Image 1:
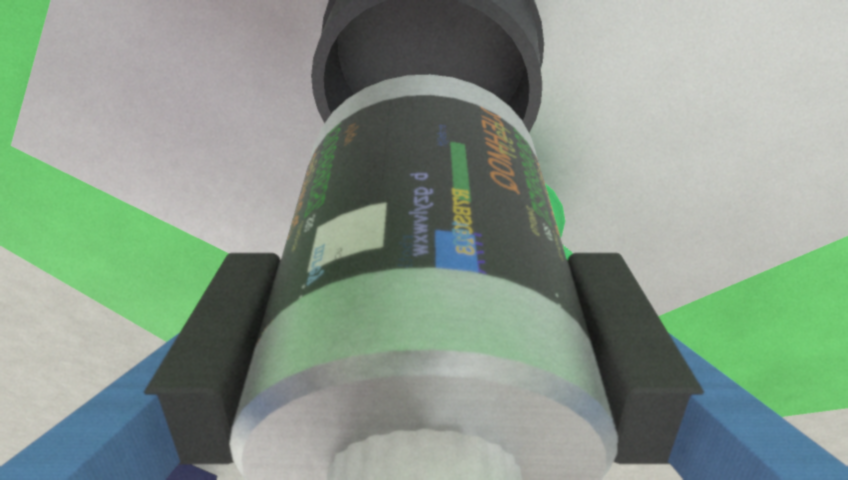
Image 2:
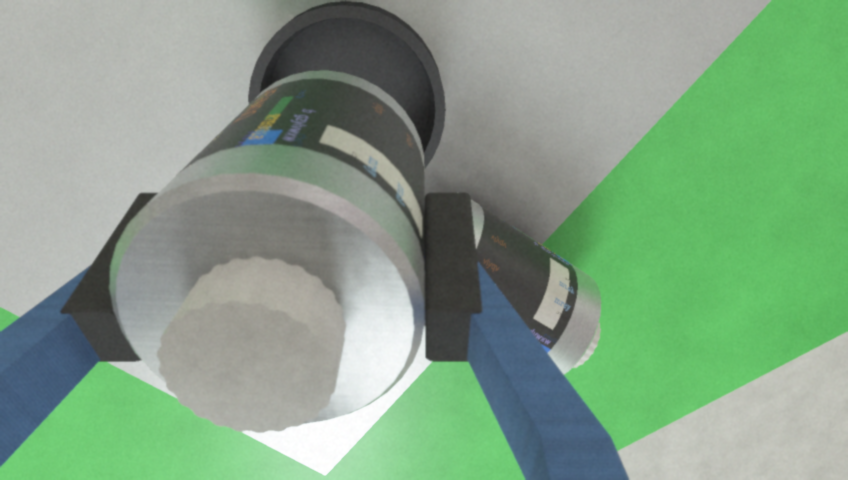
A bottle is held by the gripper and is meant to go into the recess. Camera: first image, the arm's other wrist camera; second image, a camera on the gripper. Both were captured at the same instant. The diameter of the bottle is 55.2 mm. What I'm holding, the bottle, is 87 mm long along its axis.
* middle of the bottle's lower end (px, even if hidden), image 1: (424, 176)
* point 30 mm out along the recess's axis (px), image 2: (344, 127)
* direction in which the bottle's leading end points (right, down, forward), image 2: [0.00, -0.50, 0.87]
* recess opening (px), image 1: (425, 97)
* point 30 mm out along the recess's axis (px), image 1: (416, 159)
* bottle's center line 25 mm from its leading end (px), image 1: (424, 244)
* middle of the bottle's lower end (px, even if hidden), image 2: (331, 164)
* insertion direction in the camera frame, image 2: [-0.08, -0.38, 0.92]
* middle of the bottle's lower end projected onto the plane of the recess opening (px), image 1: (436, 76)
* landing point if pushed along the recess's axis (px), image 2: (340, 133)
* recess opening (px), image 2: (348, 111)
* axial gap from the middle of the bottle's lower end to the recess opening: 45.6 mm
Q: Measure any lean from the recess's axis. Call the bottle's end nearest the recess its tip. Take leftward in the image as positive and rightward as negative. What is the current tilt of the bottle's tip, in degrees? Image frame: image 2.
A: -5°
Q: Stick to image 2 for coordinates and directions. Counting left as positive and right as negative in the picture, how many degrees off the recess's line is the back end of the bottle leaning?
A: 5°
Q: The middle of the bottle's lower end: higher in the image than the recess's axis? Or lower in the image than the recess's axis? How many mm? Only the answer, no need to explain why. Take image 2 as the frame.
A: lower, 7.8 mm
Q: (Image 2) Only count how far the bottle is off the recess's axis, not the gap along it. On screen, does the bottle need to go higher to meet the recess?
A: Yes
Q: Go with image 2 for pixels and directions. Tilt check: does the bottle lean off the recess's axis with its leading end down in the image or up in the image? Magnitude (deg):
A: up, 7 deg
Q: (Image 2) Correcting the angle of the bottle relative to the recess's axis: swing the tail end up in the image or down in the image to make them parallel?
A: up
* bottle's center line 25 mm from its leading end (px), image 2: (317, 200)
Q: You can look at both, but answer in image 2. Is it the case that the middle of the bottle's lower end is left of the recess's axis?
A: yes
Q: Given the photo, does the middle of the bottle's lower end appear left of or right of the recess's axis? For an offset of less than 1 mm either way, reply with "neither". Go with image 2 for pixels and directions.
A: left
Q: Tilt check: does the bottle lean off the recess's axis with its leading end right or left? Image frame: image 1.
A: left
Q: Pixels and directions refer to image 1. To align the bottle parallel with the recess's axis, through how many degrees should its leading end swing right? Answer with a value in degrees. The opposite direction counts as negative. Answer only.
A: 4
